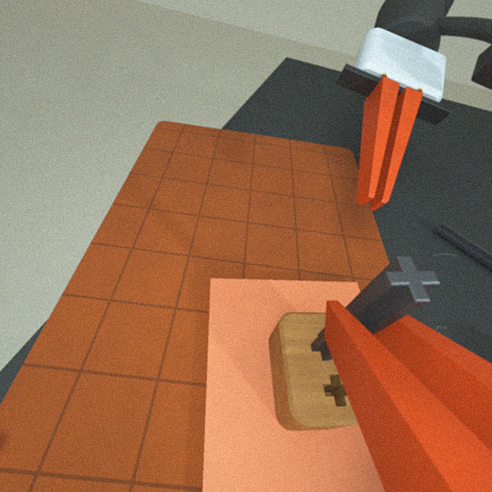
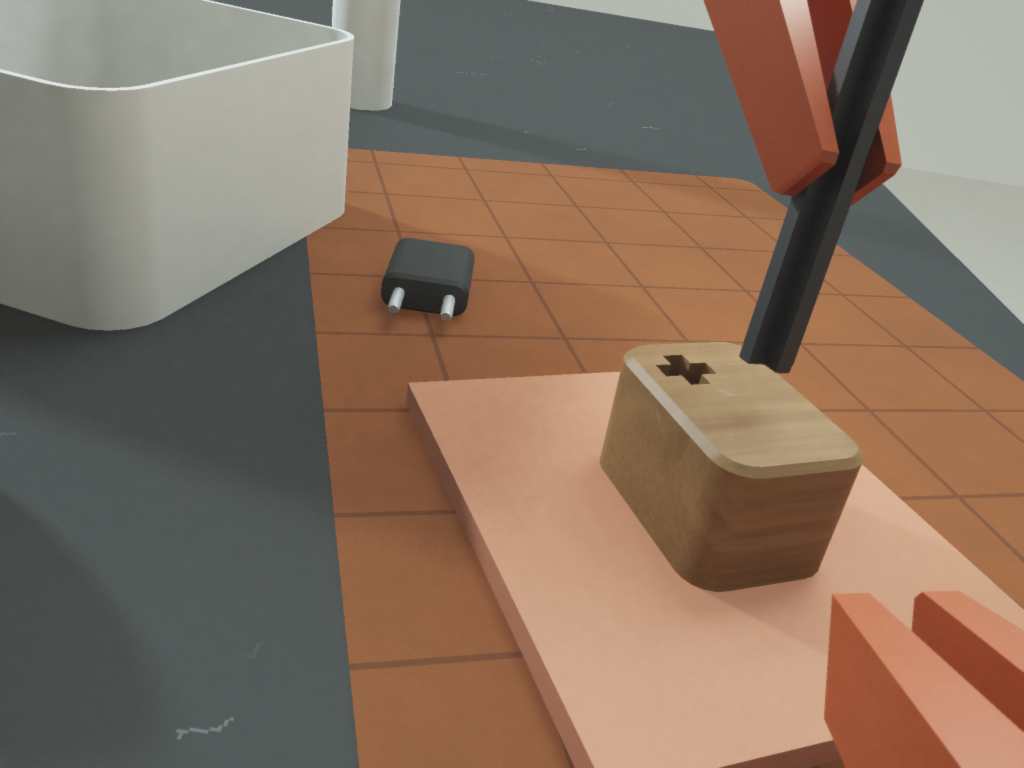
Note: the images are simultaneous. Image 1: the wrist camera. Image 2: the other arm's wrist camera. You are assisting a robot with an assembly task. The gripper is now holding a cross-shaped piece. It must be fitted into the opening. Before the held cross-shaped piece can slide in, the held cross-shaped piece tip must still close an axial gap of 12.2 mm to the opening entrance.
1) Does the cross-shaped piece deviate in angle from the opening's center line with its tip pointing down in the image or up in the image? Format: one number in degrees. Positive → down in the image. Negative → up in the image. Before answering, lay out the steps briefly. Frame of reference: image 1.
Tip at [323, 347]
50 mm back along its center line: [357, 320]
If it were straight, that would be at [366, 309]
The difference has a component of 11.4 px down in the image
At about 2.49 px/mm, that's 11.4 / 2.49 = 4.6 mm
Its back end leans asin(4.6 / 50) = 5° that way, so its tip points up in the image
Answer: -5
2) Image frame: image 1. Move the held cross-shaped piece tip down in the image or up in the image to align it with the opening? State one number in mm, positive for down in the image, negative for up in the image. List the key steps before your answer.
Tip at [323, 347], opening at [337, 389]
Gap along the axis ≈ 12.2 mm
Pushed straight in, it lands at [315, 353]
Its miss has a component of 36.1 px up in the image
Scale that way ≈ 1.95 px/mm
Offset = 36.1 / 1.95 = 18.5 mm
Answer: 18.5
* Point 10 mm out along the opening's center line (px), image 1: [345, 386]
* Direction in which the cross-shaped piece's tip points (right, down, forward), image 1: [-0.02, 0.55, 0.83]
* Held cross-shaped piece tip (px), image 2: [765, 362]
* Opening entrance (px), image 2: [686, 369]
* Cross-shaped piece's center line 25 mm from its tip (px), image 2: [799, 264]
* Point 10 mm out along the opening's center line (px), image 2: [695, 335]
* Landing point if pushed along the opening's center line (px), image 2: [751, 405]
